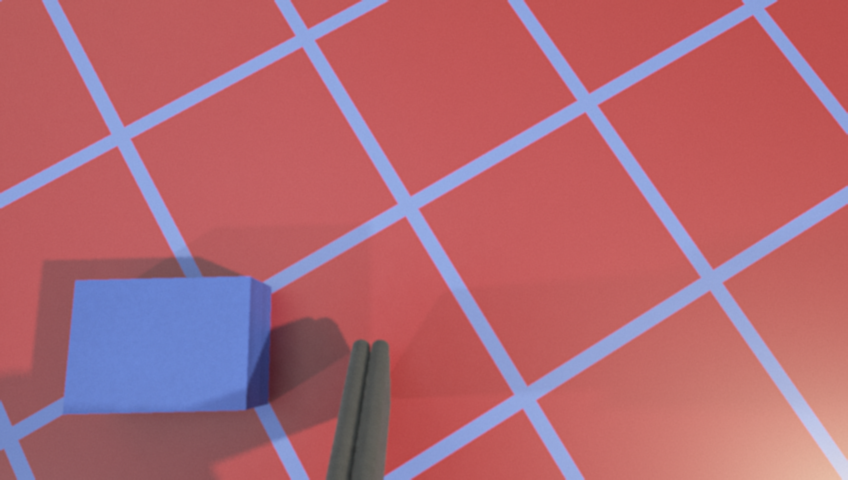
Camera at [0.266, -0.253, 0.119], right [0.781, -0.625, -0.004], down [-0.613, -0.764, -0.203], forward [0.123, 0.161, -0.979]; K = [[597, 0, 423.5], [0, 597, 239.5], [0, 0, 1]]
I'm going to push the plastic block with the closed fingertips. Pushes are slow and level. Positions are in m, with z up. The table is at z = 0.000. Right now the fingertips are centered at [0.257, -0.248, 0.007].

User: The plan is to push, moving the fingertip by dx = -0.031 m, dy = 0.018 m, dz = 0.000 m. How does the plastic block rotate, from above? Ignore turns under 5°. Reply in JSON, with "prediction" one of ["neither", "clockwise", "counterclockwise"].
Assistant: {"prediction": "clockwise"}

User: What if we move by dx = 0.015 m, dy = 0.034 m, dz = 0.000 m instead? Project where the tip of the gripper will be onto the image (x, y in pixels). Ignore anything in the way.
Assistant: [328, 186]
